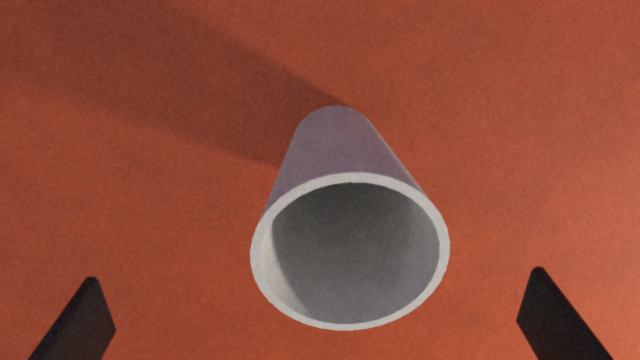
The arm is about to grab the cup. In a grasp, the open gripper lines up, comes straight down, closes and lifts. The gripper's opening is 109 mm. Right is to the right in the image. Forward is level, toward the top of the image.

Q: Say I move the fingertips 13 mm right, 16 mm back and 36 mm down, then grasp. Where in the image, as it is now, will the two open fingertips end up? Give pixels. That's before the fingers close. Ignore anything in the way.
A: (201, 259) and (501, 253)

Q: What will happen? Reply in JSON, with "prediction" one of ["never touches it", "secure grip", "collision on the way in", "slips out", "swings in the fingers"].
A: {"prediction": "secure grip"}
